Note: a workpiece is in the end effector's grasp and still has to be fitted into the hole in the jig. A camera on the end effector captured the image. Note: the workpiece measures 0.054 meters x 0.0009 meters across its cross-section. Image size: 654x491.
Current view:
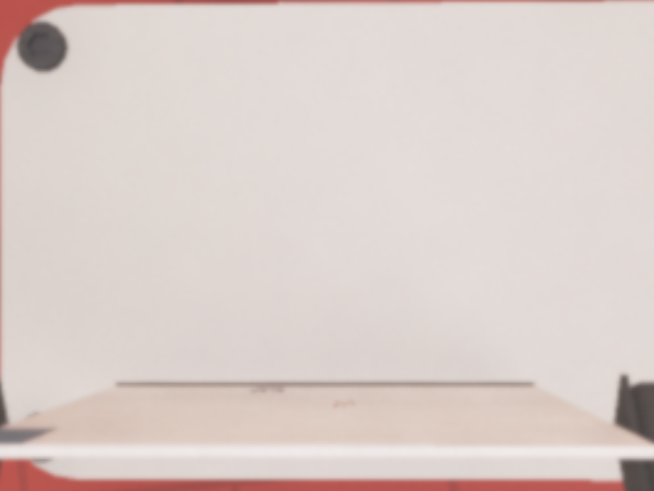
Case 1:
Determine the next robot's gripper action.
It's lined up and straight, so slide it straight in.
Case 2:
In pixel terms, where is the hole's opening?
(324, 388)
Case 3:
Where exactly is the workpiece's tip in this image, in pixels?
(323, 389)
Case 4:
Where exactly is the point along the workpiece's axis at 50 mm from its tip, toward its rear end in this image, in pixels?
(313, 417)
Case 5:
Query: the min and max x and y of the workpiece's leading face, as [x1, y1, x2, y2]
[124, 385, 524, 392]
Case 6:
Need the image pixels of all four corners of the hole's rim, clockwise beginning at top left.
(123, 383), (527, 382), (527, 393), (123, 393)
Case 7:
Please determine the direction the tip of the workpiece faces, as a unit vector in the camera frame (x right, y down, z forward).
[0.03, 0.02, 1.00]
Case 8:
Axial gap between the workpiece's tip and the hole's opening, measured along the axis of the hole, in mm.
Unclear from nearly end-on: about 0 to 18 mm. A side view would settle it.
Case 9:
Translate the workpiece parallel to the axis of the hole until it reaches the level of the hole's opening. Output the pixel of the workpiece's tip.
(324, 388)
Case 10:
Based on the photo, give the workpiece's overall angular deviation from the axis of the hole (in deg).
0 degrees
